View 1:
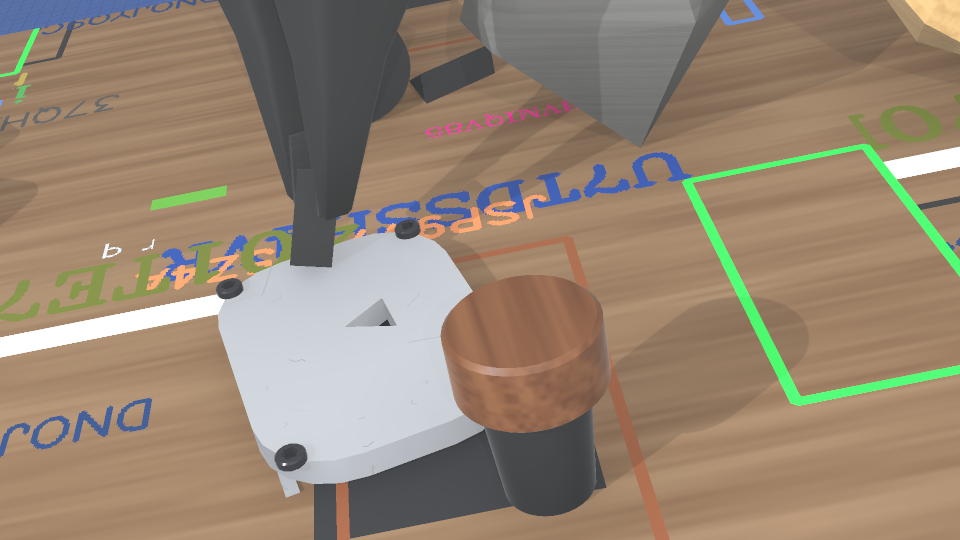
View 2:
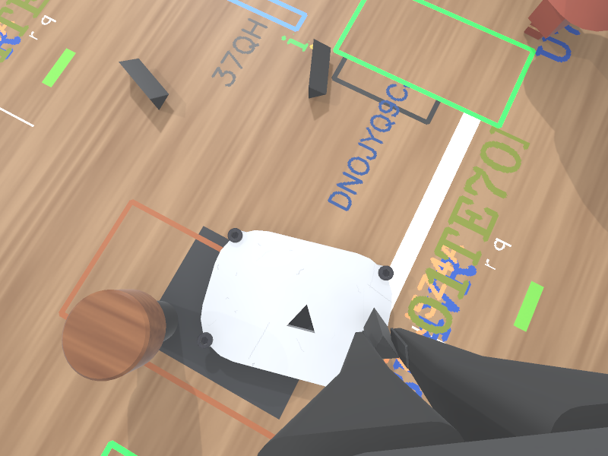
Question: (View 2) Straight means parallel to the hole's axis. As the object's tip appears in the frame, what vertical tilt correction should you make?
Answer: Tip tilted down
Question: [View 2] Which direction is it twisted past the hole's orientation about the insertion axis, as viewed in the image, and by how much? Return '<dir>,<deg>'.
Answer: counterclockwise,18.7
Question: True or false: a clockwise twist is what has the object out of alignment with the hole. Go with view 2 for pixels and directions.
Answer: False
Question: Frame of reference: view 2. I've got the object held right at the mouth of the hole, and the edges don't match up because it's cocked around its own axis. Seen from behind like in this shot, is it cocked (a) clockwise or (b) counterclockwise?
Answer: b
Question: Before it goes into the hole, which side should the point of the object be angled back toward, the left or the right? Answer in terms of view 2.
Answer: It should be angled back toward the left.
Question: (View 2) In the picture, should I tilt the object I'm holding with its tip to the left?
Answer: Yes
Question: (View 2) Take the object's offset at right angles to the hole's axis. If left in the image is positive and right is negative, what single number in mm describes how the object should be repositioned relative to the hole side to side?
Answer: +30.7 mm
